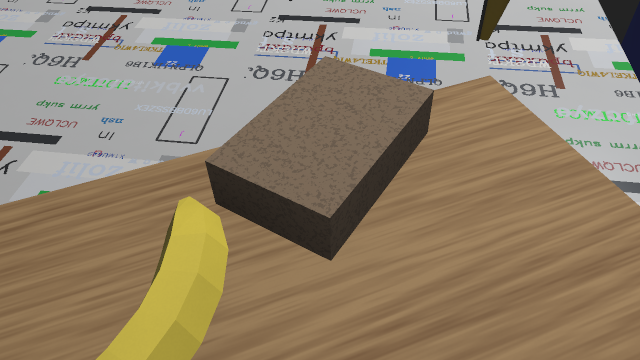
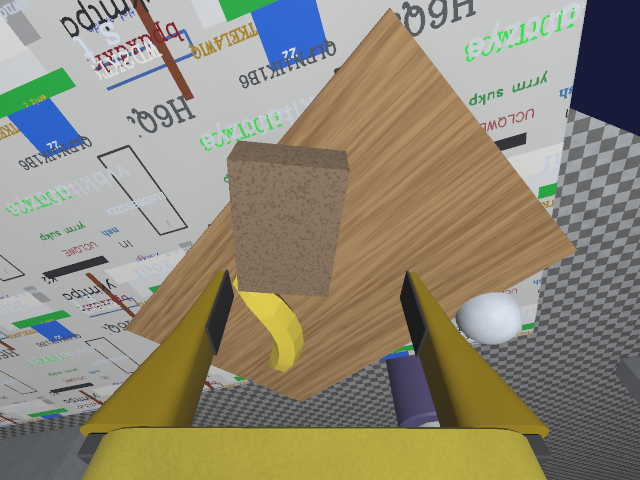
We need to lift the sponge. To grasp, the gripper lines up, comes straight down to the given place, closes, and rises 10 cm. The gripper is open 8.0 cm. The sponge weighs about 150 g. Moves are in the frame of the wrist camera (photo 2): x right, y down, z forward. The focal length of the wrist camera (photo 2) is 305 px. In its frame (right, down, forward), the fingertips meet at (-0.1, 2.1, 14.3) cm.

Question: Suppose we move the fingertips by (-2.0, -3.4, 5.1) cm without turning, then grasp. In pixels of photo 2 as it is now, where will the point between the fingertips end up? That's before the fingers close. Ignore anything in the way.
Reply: (286, 219)

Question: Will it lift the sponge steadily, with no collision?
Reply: Yes.
